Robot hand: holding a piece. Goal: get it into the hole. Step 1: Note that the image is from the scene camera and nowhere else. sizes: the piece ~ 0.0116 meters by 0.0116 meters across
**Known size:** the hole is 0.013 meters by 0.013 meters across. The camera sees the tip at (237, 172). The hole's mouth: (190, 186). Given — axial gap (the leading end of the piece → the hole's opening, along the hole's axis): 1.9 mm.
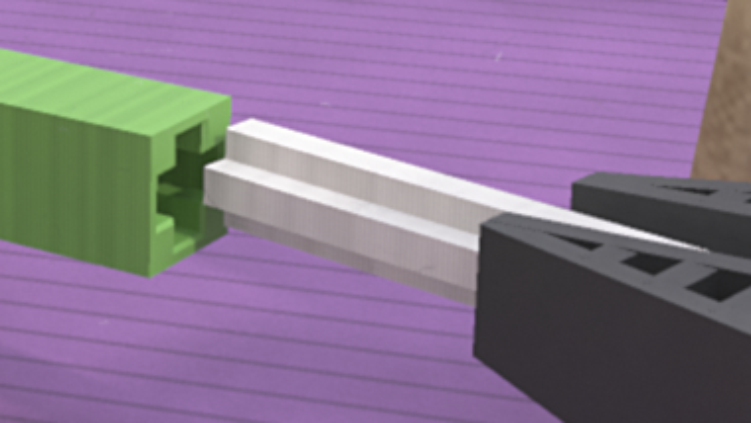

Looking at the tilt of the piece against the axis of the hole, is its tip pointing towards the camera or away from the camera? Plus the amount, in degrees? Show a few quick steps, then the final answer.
Tip at (237, 172)
30 mm back along its center line: (459, 240)
If it were straight, that would be at (481, 227)
The difference has a component of 15.9 px towards the camera
At about 3.9 px/mm, that's 15.9 / 3.9 = 4.1 mm
Its back end leans asin(4.1 / 30) = 8° that way, so its tip points away from the camera
Final answer: 8° away

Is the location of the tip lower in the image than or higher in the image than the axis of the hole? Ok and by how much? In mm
2.7 mm higher

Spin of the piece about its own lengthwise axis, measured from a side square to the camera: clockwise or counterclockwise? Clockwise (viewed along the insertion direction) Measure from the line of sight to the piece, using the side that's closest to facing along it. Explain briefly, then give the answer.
Across its tip, its midline runs from (236, 220) to (239, 123)
Square to the camera, that would run from (222, 221) to (253, 123)
So it's rolled about 25° counterclockwise
Final answer: counterclockwise

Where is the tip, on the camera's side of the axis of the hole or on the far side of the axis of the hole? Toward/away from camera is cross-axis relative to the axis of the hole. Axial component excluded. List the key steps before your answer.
Tip at (237, 172), hole at (190, 186)
Gap along the axis ≈ 1.9 mm
Pushed straight in, it lands at (223, 169)
Its miss has a component of 27.9 px away from the camera
Scale that way ≈ 4.39 px/mm
Offset = 27.9 / 4.39 = 6.4 mm
Final answer: far side
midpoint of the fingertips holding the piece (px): (535, 262)
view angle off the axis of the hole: 61°
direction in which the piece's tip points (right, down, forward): [-0.69, -0.22, 0.69]
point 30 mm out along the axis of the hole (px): (435, 243)
